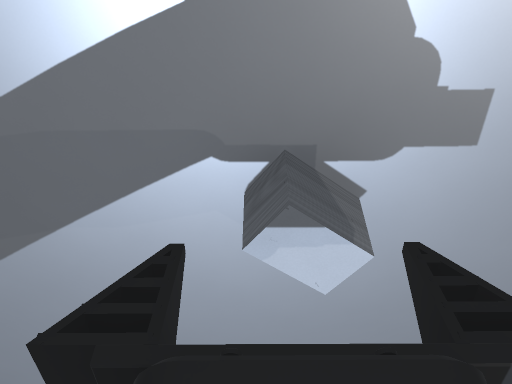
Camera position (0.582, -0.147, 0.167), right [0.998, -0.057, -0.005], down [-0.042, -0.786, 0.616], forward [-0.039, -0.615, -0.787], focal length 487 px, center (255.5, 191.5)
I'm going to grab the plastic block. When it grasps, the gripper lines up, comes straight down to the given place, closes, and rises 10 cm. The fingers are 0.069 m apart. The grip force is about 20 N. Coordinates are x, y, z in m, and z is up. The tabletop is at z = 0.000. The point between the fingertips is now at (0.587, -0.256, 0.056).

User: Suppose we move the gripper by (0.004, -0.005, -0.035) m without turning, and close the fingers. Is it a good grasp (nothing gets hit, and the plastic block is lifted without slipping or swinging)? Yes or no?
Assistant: No
